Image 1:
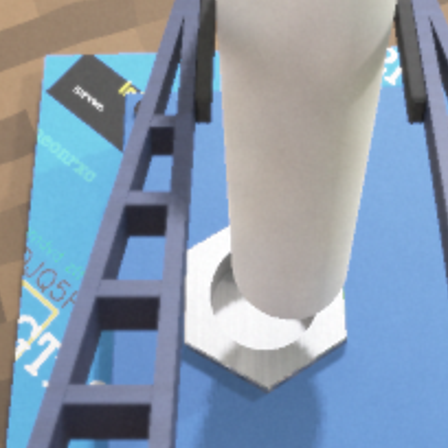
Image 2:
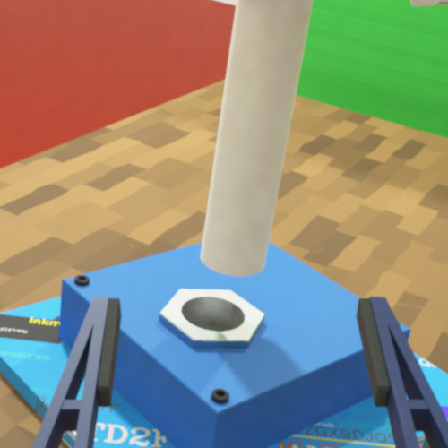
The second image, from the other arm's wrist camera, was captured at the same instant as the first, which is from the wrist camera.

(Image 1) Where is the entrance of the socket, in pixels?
(264,292)
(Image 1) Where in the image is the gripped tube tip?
(289,260)
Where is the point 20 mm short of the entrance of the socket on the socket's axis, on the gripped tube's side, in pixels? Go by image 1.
(265,261)
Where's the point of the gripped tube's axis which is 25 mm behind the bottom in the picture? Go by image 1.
(292,214)
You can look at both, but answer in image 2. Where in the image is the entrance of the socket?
(213,313)
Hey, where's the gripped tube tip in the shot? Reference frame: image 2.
(232,260)
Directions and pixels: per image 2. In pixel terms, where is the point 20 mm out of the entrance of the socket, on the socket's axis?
(220,266)
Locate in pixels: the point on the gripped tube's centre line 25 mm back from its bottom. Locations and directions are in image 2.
(242,197)
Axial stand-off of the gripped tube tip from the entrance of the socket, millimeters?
21.7 mm
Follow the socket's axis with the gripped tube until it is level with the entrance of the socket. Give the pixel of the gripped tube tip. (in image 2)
(224,310)
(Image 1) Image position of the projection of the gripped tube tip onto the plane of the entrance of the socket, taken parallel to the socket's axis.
(287,295)
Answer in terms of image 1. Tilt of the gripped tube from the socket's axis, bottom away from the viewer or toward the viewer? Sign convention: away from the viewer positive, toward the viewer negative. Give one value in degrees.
0
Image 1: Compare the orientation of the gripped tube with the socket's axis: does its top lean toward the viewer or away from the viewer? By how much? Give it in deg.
0 degrees
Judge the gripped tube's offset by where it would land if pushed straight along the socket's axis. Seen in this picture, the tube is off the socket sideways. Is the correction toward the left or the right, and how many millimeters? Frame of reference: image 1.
Toward the left, 5.0 mm
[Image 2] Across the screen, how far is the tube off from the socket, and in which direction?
4.0 mm to the right
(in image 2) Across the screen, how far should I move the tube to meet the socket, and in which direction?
4.0 mm to the left
